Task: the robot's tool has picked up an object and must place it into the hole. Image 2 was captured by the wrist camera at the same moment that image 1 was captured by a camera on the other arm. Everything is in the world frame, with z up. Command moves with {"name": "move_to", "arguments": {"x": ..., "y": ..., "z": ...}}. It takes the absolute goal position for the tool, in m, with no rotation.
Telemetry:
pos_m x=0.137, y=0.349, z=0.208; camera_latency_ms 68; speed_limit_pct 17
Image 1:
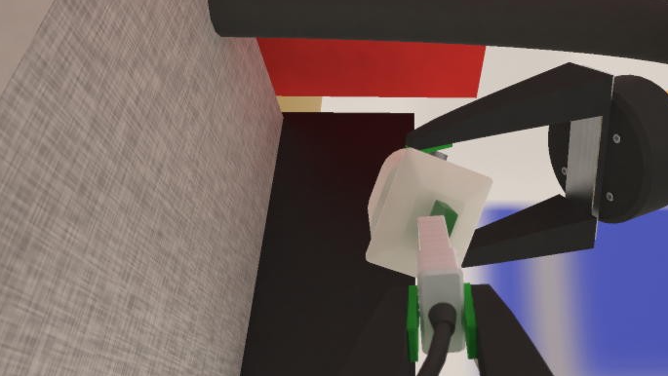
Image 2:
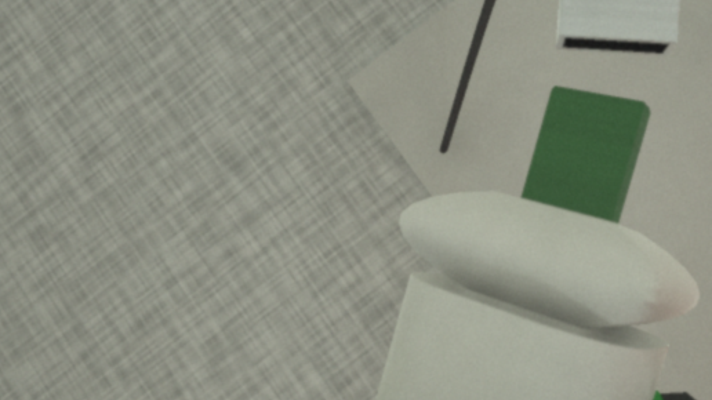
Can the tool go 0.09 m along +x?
{"name": "move_to", "arguments": {"x": 0.227, "y": 0.349, "z": 0.208}}
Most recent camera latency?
68 ms
